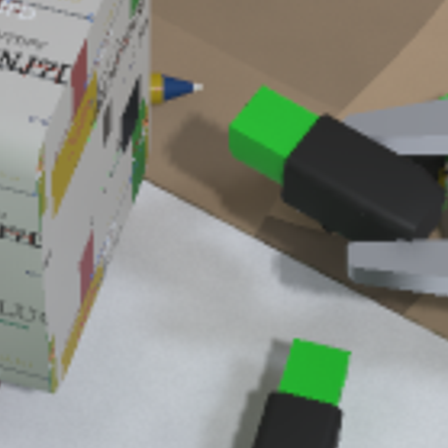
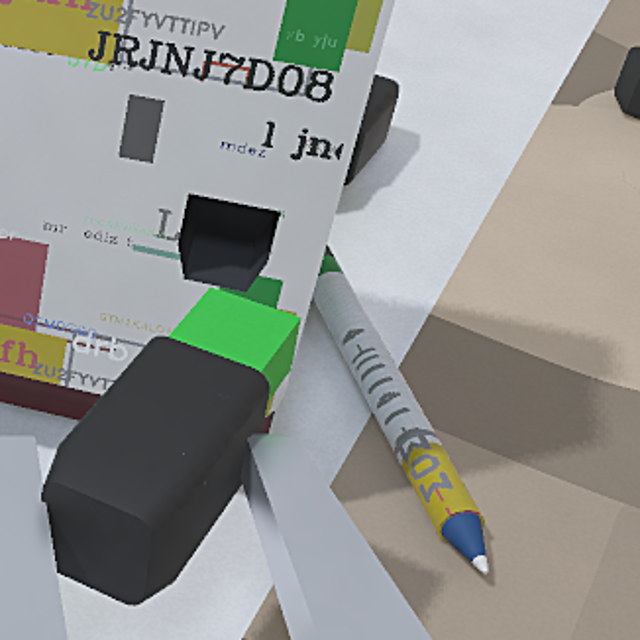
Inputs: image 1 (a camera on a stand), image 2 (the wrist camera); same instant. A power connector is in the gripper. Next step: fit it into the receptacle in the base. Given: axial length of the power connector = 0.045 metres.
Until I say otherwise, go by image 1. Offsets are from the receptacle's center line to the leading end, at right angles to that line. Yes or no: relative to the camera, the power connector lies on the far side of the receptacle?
Yes
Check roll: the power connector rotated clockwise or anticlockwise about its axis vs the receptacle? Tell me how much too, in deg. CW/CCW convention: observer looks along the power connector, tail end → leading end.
anticlockwise, 4 deg
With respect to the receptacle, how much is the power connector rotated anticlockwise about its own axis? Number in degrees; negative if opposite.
+4
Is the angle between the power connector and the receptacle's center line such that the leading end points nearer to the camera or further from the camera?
further
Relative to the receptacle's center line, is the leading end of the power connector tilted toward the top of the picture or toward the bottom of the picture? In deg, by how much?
up, 15 deg
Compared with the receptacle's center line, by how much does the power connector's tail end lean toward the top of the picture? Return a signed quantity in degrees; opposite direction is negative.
-15
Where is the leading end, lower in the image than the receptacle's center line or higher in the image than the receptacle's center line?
higher
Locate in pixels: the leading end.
(244, 123)
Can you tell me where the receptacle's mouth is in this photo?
(130, 117)
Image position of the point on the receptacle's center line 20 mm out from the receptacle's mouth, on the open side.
(221, 140)
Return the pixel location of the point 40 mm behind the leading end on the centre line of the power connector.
(406, 216)
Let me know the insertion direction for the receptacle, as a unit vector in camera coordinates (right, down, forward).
[-0.96, -0.24, 0.14]
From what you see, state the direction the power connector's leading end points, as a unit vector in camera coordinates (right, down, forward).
[-0.83, -0.48, 0.28]
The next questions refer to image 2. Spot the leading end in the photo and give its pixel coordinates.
(248, 343)
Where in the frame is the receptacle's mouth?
(224, 244)
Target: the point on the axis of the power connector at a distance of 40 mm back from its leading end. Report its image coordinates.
(111, 519)
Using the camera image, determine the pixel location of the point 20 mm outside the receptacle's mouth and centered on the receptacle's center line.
(209, 320)
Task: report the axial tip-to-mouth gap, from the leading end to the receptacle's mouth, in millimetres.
23 mm
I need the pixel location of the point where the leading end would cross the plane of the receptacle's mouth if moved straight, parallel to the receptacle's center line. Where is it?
(262, 252)
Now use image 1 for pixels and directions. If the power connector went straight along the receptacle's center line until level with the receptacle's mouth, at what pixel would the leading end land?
(138, 97)
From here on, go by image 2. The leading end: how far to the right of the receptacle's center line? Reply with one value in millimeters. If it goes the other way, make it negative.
+6
